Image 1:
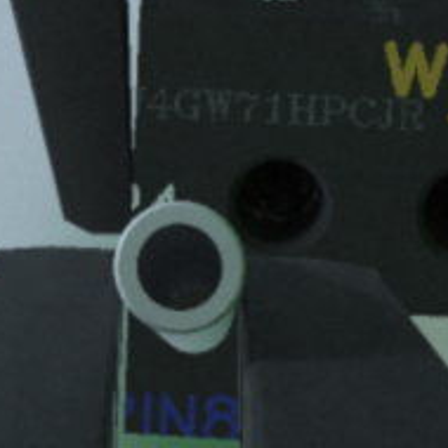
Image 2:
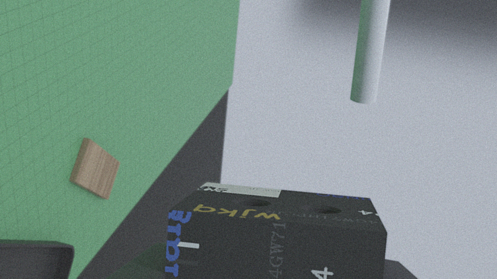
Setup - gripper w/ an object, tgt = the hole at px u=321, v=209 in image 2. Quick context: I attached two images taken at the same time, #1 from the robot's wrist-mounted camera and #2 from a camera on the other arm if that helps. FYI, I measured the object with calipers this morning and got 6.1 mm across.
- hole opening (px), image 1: [279, 204]
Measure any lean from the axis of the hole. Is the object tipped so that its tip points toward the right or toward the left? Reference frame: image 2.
Its tip points toward the left.
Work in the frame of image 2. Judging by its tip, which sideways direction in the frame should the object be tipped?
Right
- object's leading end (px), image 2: [362, 99]
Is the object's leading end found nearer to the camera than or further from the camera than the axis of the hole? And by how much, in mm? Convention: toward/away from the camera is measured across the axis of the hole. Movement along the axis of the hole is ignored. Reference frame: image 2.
further, 3 mm
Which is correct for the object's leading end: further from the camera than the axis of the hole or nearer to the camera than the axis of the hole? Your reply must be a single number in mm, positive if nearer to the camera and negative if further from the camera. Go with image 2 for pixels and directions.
-3
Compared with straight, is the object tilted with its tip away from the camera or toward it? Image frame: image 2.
It's tilted with its tip away from the camera.
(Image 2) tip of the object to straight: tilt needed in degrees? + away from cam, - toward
-18.4°
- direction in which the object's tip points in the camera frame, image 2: [-0.04, 0.92, 0.39]
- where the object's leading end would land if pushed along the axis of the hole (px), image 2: [352, 210]
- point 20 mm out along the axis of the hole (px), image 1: [285, 267]
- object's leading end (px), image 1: [193, 314]
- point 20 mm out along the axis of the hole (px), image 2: [328, 126]
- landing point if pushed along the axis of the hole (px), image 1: [195, 225]
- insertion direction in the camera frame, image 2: [-0.07, 0.99, 0.08]
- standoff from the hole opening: 27 mm
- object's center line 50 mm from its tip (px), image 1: [188, 295]
